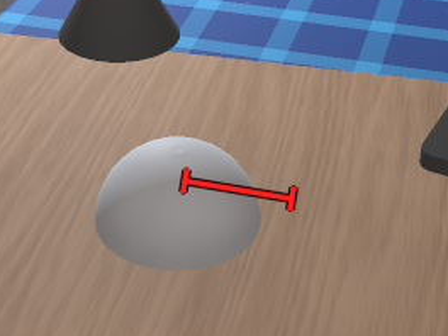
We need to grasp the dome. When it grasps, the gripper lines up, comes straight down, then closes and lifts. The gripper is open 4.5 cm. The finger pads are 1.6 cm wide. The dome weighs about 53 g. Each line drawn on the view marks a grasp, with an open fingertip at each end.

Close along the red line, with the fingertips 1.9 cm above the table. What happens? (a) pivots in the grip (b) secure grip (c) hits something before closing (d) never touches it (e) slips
c
